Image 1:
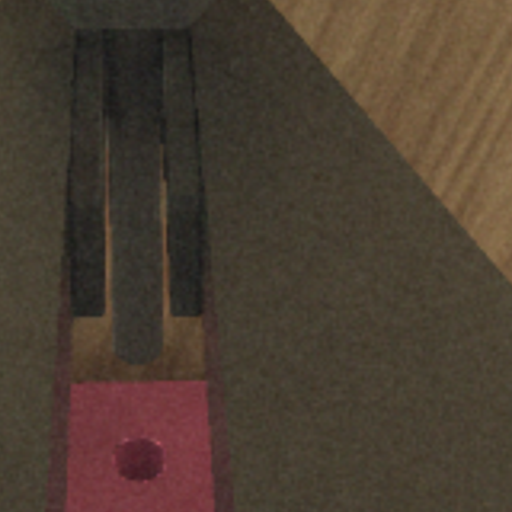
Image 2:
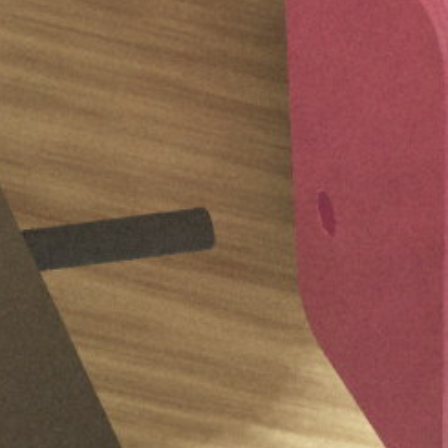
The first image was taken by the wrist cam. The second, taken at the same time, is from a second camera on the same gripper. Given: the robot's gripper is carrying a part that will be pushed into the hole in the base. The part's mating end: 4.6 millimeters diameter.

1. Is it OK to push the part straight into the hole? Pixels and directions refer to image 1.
Yes. It's lined up and straight, so push it straight in.
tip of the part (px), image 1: x=137, y=347
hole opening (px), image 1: x=139, y=458
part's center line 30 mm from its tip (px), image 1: x=133, y=53
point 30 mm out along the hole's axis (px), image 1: x=135, y=181
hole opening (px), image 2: x=325, y=213
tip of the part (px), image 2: x=209, y=228
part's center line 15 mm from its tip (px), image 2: x=70, y=245
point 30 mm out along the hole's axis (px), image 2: x=47, y=248
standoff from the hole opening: 12 mm
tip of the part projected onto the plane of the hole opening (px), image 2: x=325, y=213
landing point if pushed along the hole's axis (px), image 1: x=139, y=457
